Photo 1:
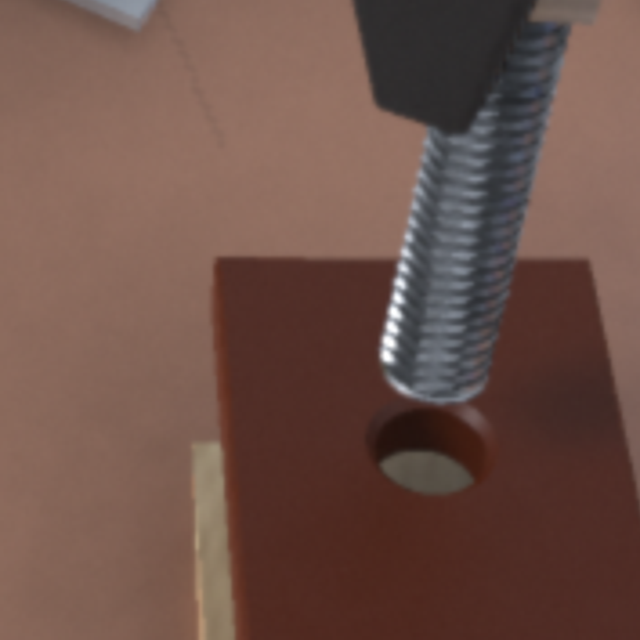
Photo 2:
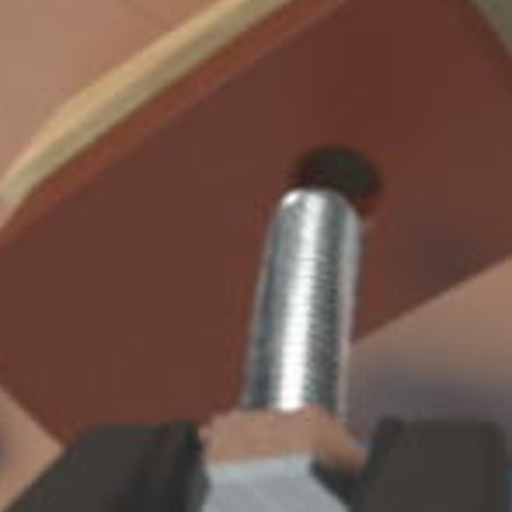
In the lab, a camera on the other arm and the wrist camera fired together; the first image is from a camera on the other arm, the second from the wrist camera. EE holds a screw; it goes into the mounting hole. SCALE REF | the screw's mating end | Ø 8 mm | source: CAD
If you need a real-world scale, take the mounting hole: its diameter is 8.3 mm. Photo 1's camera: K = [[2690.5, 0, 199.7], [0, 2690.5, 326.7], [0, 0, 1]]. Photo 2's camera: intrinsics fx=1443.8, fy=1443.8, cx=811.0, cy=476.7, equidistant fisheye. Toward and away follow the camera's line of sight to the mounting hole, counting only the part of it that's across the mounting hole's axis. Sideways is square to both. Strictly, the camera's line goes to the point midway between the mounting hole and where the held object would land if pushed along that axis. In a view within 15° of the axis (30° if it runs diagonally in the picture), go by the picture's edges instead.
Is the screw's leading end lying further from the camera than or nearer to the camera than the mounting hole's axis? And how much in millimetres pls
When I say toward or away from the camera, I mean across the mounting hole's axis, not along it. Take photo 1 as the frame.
Further, 0.2 mm
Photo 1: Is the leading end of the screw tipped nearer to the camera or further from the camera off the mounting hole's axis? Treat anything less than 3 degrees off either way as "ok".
Nearer
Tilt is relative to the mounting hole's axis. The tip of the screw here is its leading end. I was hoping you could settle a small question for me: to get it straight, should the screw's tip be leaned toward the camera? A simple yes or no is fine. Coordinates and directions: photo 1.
No
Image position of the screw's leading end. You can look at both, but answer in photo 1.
(432, 372)
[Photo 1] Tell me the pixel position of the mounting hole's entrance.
(432, 443)
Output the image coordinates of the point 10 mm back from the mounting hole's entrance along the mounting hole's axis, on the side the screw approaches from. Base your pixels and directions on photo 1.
(448, 353)
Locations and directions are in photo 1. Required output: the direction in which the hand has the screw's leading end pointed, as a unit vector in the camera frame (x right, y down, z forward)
[-0.12, 0.78, 0.62]
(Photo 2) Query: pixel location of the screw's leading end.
(315, 226)
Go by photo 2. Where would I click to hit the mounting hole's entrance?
(336, 190)
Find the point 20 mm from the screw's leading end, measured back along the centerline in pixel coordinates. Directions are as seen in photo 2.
(297, 362)
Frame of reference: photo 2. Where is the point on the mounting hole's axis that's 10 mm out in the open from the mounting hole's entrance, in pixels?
(310, 251)
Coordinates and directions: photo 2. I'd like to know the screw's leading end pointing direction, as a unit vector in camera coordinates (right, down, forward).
[-0.20, -0.66, 0.73]
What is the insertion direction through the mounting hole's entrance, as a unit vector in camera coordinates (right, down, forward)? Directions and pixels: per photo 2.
[-0.04, -0.67, 0.74]
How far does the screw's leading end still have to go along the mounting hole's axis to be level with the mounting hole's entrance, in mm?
7.5 mm
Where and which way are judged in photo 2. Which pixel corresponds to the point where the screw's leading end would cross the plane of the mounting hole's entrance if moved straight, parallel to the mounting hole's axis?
(335, 182)
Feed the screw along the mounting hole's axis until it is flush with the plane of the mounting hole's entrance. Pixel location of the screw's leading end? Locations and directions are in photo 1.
(420, 439)
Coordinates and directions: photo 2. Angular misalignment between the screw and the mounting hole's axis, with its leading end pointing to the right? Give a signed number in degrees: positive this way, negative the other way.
-8.0
